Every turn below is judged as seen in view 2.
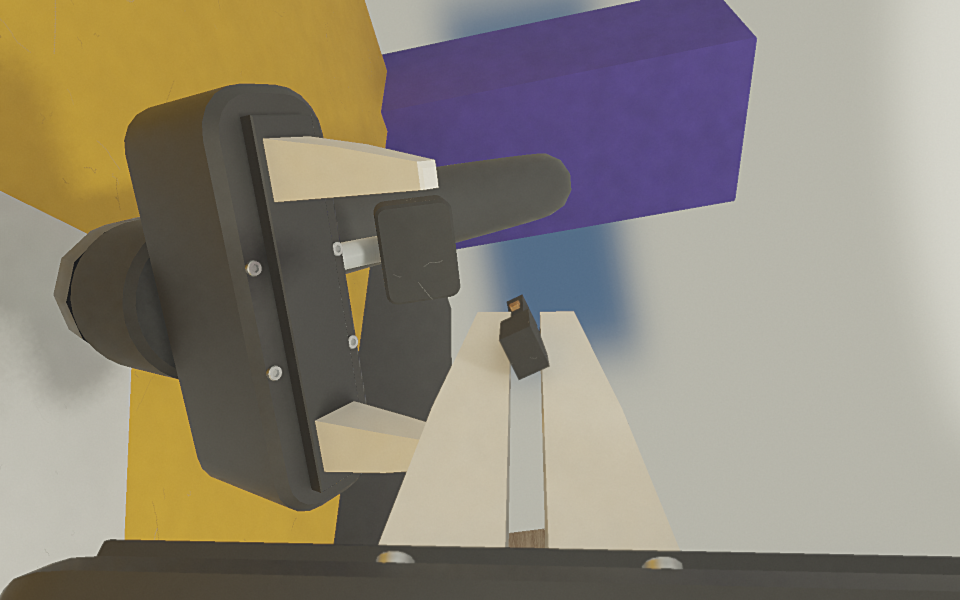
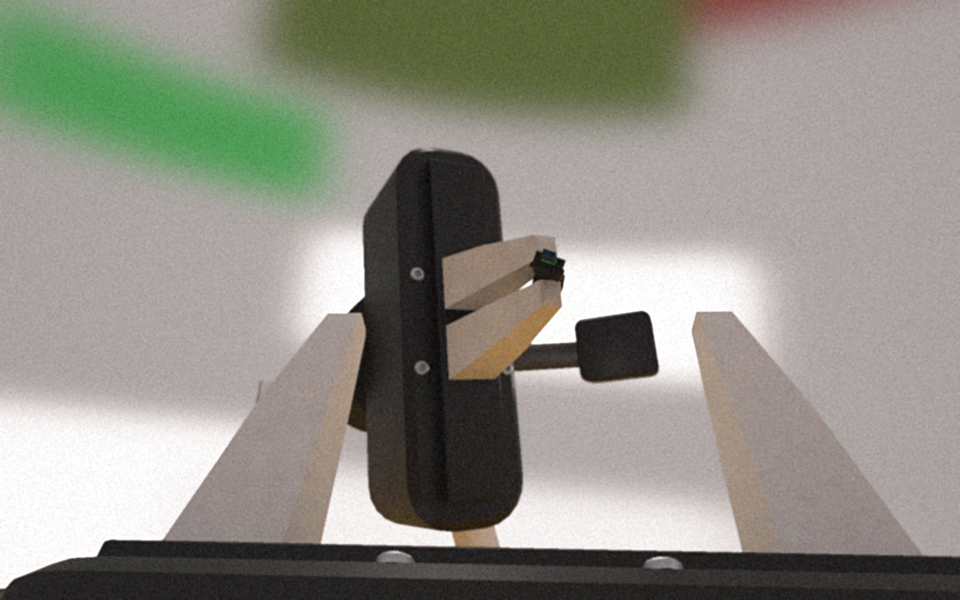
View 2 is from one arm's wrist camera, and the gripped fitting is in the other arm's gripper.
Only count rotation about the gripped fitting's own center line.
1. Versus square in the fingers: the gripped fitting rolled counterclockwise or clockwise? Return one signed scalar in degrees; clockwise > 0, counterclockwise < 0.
+24.9
